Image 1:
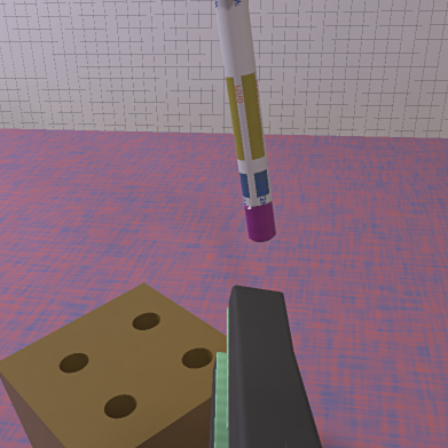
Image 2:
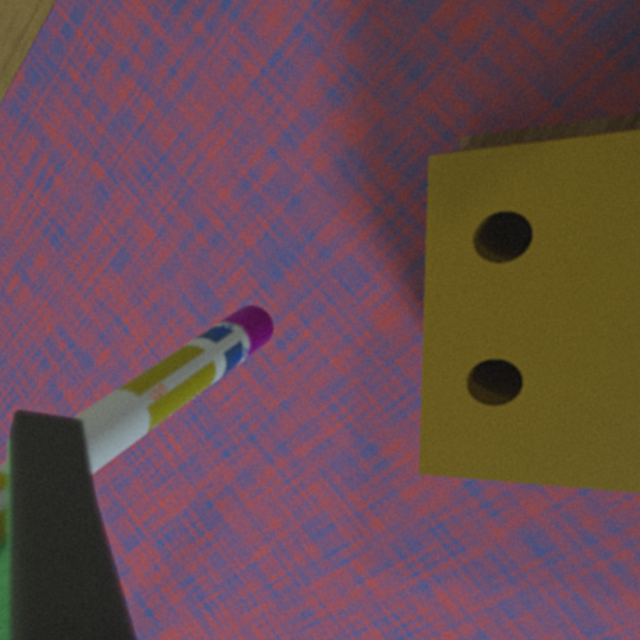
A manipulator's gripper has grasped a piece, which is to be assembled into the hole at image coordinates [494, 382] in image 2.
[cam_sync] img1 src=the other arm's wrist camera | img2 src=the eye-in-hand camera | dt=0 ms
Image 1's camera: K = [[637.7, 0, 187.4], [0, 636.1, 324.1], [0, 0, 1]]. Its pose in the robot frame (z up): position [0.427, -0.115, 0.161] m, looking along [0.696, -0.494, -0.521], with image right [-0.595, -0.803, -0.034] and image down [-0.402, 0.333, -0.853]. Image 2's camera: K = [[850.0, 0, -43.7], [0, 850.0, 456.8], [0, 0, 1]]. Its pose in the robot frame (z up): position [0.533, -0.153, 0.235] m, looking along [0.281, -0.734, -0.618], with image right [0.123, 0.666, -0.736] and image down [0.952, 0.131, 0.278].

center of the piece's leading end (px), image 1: (262, 237)
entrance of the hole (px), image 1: (146, 321)
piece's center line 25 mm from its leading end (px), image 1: (252, 159)
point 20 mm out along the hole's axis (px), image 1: (132, 268)
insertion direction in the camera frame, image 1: [0.17, 0.79, 0.60]
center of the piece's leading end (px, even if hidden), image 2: (254, 325)
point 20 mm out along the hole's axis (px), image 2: (476, 409)
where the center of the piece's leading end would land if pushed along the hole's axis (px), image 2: (283, 310)
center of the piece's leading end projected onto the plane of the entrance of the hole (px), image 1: (267, 283)

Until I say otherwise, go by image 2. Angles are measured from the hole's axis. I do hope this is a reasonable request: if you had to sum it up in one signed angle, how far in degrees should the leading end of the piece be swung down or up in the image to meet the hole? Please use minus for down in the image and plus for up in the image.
-7.1°

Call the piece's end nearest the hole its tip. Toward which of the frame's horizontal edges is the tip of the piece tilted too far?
Toward the top edge

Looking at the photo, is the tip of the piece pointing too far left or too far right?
It's pointing too far right.

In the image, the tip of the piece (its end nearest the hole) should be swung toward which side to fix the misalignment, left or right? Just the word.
left

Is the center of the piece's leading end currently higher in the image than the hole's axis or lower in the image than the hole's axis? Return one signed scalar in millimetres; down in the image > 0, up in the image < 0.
-8

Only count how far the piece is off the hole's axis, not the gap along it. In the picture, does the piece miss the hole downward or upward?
It misses upward in the picture.
